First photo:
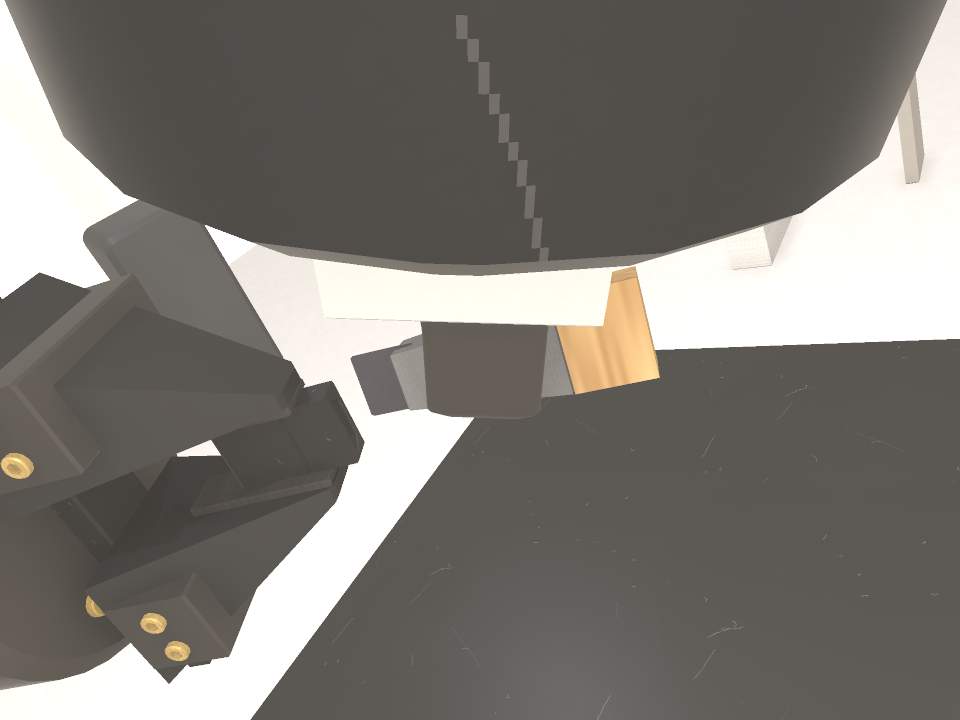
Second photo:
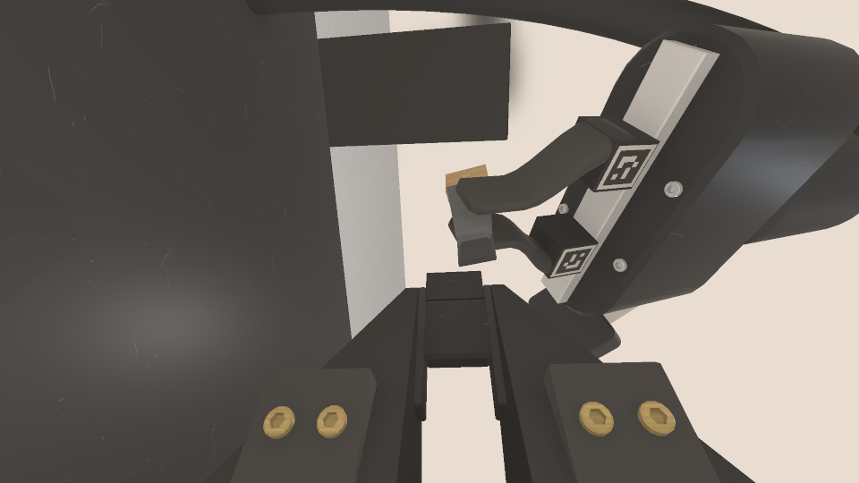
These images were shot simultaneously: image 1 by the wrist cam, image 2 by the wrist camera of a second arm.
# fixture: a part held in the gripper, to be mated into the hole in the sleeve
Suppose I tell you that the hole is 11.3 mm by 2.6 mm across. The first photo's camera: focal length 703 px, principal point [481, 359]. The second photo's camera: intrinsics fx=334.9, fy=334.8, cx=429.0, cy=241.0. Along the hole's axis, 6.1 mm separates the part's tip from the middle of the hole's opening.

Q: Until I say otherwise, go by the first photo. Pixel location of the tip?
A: [363, 384]

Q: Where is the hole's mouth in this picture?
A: [346, 421]

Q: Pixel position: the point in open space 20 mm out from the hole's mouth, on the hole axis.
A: [454, 395]

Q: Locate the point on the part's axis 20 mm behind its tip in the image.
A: [475, 359]

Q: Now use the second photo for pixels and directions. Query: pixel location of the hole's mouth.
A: [453, 277]

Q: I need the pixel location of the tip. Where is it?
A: [476, 260]

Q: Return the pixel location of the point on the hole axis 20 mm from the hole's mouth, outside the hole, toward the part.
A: [451, 228]

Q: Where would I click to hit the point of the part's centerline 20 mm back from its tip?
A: [471, 218]

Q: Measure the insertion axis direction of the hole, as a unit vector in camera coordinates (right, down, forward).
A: [-0.02, 0.69, -0.72]

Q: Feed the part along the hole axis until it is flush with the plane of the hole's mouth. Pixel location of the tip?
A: [478, 277]

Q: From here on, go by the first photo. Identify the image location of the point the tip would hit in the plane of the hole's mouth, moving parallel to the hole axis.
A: [330, 392]

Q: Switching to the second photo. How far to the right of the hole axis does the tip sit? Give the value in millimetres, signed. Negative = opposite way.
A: +6.6

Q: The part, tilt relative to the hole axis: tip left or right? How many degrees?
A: Left, 0.3 deg

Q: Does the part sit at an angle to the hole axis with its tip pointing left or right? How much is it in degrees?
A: Left, 0.3 deg

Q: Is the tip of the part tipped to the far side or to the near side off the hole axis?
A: Near side

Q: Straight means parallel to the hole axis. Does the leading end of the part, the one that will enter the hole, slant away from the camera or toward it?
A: toward

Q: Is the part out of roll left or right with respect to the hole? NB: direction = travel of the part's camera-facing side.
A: Left

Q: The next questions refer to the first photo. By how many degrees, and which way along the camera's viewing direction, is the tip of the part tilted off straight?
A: 3.5° away from the camera

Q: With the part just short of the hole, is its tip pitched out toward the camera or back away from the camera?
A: Back away from the camera
